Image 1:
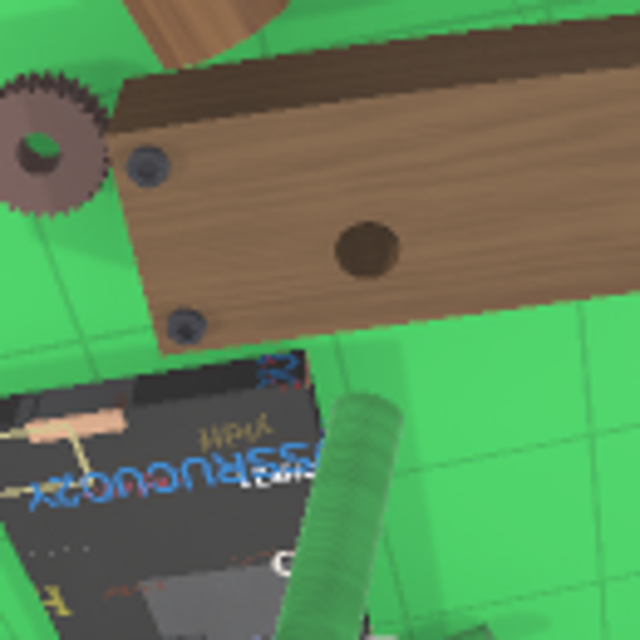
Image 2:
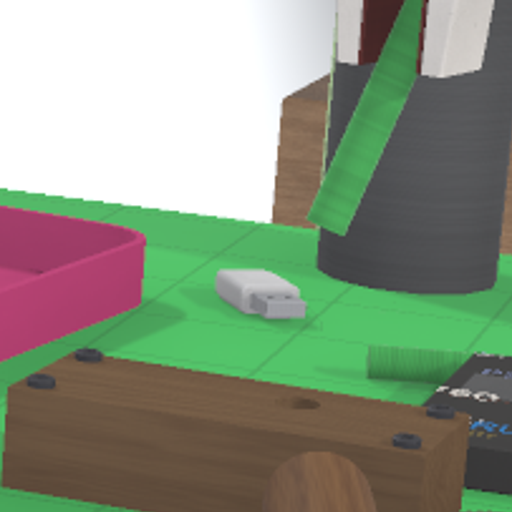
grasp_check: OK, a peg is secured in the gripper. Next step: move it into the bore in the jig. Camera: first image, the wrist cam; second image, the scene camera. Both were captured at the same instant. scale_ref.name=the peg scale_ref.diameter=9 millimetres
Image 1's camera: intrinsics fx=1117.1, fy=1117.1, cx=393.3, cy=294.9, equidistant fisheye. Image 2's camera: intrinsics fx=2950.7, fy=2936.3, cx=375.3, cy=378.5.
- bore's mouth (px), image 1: [367, 250]
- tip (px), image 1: [367, 414]
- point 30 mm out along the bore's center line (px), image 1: [383, 368]
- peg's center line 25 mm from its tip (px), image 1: [326, 594]
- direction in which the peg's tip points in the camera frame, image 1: [0.17, -0.74, 0.66]
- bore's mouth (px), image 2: [297, 403]
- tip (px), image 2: [325, 227]
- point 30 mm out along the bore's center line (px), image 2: [310, 269]
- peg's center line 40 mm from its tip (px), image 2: [402, 57]
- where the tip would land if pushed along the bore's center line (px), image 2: [308, 406]
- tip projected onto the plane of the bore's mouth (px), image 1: [349, 249]
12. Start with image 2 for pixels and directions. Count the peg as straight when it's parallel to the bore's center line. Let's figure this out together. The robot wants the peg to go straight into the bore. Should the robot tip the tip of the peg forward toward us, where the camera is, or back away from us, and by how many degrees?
Back away from us, 9 degrees.
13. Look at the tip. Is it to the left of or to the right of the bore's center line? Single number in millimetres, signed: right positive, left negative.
2.4
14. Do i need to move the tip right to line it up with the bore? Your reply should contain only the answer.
no
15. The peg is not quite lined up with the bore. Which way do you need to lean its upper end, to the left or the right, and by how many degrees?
To the left, 19°
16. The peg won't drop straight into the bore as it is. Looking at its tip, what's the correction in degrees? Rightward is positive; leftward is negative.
+19°
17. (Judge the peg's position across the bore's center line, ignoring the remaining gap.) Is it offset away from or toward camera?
Toward
